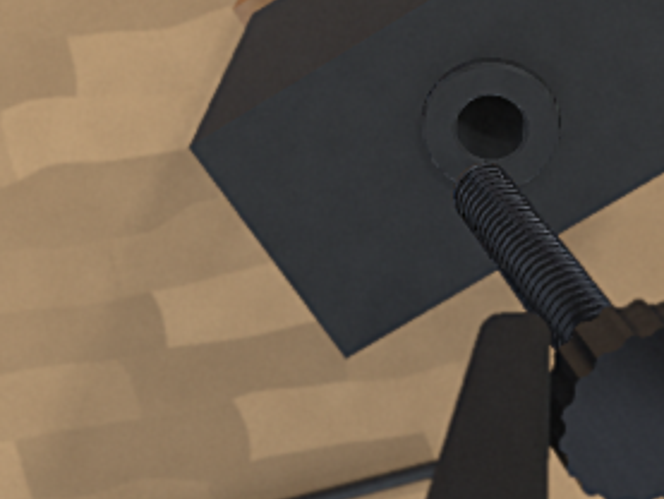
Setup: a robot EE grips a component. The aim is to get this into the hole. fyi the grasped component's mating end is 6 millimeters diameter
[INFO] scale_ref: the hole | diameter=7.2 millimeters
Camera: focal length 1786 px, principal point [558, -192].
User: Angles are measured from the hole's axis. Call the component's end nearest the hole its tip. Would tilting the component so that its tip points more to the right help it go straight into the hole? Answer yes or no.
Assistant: yes
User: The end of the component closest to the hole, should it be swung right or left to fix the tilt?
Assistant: It should be swung right.
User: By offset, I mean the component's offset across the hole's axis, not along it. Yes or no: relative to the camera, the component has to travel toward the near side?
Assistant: No
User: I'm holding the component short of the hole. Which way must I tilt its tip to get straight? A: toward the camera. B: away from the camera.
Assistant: A
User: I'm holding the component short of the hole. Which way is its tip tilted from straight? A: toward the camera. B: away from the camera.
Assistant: B
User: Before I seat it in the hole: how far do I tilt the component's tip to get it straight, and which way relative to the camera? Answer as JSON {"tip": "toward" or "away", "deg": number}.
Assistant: {"tip": "toward", "deg": 2}
